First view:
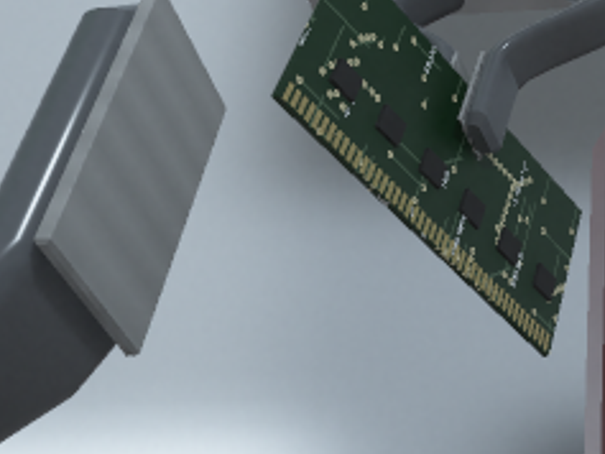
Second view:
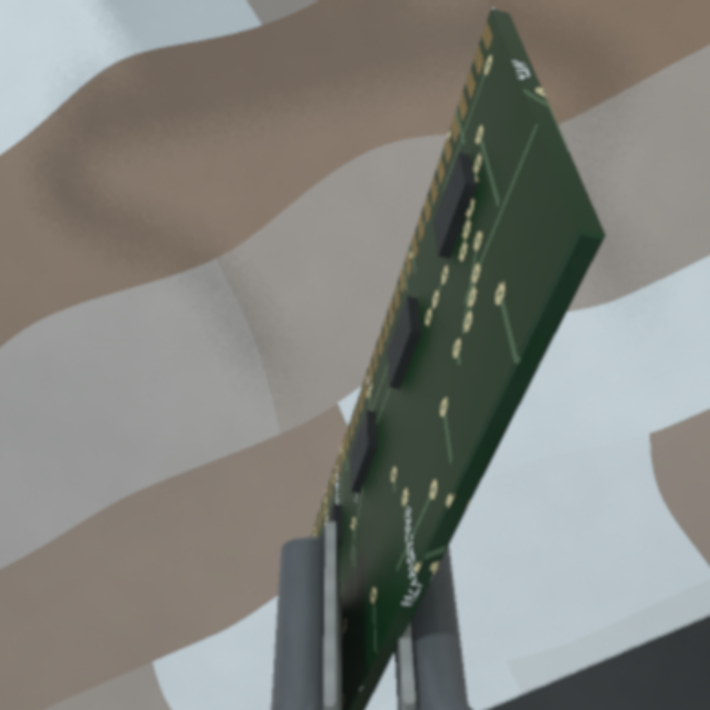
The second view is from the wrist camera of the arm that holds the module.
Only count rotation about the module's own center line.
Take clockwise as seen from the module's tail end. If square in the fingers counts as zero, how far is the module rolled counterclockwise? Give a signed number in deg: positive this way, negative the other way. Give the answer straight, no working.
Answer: -16
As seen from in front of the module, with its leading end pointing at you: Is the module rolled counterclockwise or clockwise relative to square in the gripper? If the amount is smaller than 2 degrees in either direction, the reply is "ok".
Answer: Counterclockwise
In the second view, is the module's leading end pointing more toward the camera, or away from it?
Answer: Away
